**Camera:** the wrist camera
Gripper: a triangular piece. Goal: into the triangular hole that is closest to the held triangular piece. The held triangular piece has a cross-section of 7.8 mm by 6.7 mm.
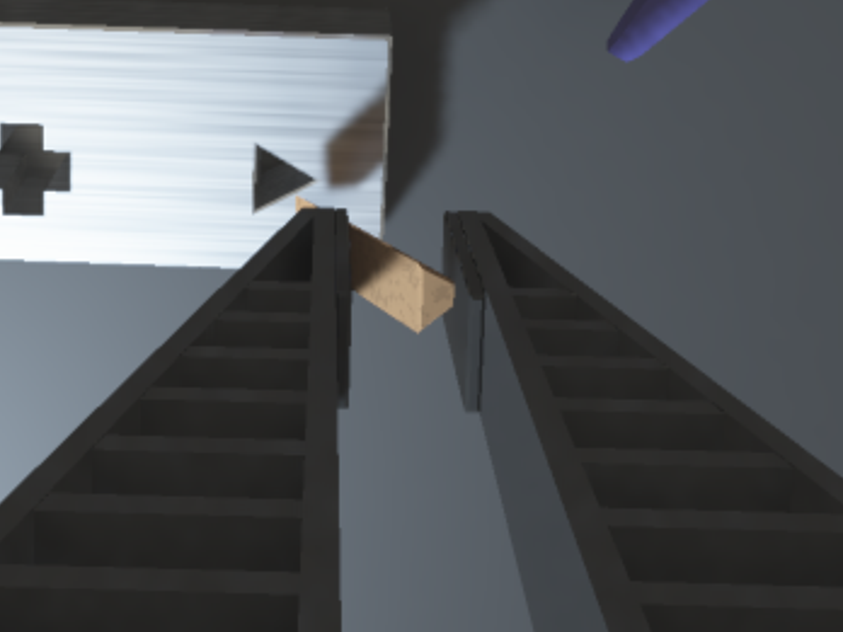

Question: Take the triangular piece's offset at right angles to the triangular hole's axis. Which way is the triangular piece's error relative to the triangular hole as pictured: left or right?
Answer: Right

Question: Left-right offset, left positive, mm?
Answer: -5 mm

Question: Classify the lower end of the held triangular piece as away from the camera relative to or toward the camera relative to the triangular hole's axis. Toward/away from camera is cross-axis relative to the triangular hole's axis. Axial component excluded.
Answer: away

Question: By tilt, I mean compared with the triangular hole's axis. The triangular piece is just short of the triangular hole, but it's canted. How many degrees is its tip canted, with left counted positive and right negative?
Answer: +24°

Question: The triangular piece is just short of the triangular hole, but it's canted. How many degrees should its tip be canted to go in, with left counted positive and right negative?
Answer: -24°

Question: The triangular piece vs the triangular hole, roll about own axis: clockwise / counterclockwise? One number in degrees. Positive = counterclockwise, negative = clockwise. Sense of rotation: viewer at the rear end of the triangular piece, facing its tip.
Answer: 0

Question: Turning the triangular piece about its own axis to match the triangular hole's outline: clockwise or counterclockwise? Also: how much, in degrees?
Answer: 0°

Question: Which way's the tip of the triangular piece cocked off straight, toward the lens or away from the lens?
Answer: Away
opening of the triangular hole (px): [275, 179]
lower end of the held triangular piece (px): [310, 221]
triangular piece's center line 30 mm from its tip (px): [417, 284]
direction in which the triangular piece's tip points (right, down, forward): [-0.40, -0.10, 0.91]
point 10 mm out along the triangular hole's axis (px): [271, 207]
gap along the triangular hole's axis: 5 mm
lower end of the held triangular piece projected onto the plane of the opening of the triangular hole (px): [311, 207]
